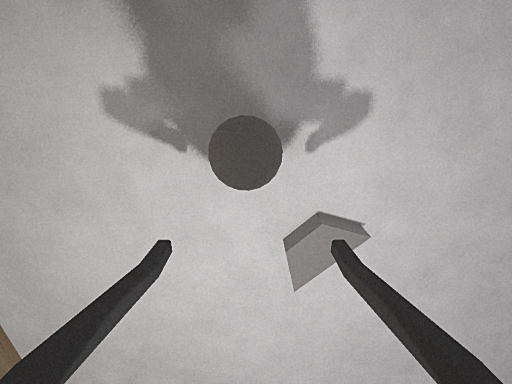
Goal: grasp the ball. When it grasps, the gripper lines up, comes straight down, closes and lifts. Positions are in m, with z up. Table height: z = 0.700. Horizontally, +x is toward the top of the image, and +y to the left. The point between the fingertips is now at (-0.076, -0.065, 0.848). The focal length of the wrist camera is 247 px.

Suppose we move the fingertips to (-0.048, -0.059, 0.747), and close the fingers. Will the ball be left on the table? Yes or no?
No
